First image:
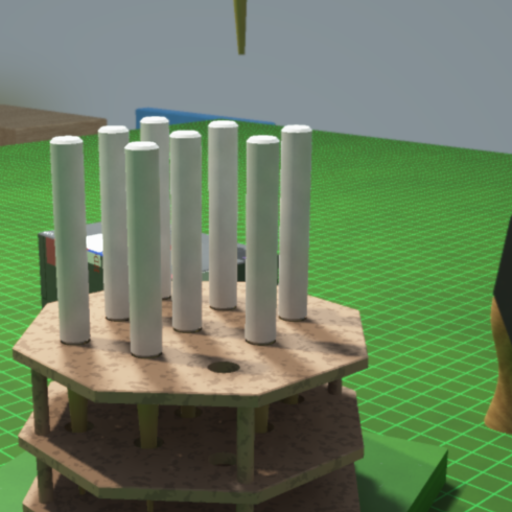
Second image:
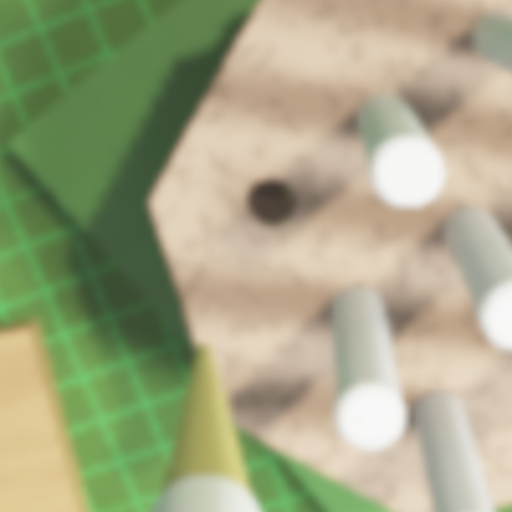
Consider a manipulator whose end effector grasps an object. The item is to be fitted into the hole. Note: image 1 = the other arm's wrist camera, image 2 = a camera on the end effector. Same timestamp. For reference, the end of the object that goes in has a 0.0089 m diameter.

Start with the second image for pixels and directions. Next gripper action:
Swing the object's tail end 4° left, pivoting on its leading end. Shift the object 5.6 mm right and 2.6 mm up in the image. Then push it straight in.
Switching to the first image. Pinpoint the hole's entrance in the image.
(223,367)
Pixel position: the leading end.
(241,54)
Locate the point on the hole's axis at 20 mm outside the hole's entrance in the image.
(223,302)
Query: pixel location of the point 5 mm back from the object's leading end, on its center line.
(241,35)
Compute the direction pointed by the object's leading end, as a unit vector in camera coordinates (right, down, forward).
[0.04, 0.97, 0.23]
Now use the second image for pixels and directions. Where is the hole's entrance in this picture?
(271,202)
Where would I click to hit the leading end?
(204,349)
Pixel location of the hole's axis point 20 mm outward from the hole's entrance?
(267,222)
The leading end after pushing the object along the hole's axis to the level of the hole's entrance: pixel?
(240,214)
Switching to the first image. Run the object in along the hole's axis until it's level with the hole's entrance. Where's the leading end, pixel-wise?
(239,372)
